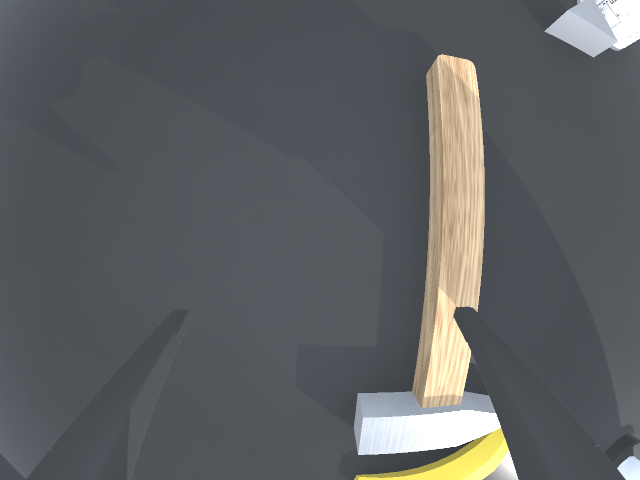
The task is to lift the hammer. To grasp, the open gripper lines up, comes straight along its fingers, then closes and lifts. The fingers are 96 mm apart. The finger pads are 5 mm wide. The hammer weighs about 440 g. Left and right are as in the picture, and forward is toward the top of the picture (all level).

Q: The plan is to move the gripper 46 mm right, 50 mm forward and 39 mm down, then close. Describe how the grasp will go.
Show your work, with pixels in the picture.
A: Open fingertips: [319, 188] and [502, 193]
Their height above the table: 12 mm
Way in: clear.
The fingers overlap it by 8 mm from their tips.
Width at the pads: 22 mm
Once gripped, the pads press on it about 5° from head-on.
Weight: about 440 g
Center of mass: [431, 402]
That's more twist than the pads can resist.
Answer: It swings in the fingers, since they grip too far from its center of mass.

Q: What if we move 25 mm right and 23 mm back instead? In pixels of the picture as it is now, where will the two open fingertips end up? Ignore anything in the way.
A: [260, 376] and [502, 360]

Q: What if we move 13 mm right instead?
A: [223, 315] and [483, 309]

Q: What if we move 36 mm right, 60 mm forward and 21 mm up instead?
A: [279, 123] and [563, 145]

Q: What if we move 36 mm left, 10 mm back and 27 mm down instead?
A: [150, 313] and [350, 320]

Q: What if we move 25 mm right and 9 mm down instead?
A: [262, 311] and [498, 302]

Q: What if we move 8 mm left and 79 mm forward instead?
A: [178, 104] and [431, 97]

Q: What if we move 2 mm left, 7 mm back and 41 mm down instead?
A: [221, 306] and [415, 304]
